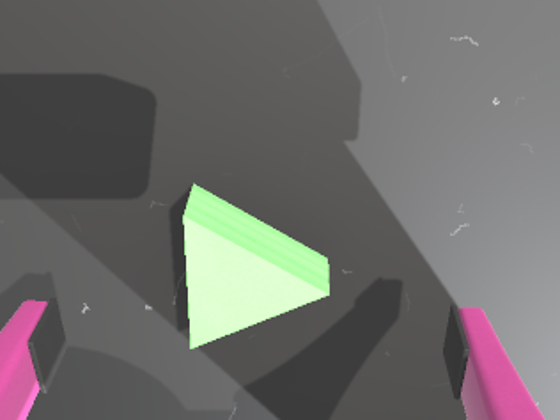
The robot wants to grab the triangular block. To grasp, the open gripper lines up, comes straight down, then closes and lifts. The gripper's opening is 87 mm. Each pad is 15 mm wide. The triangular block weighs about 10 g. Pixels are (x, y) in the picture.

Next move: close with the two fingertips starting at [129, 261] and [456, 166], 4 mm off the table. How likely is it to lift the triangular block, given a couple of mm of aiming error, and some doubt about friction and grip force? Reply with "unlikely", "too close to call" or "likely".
too close to call
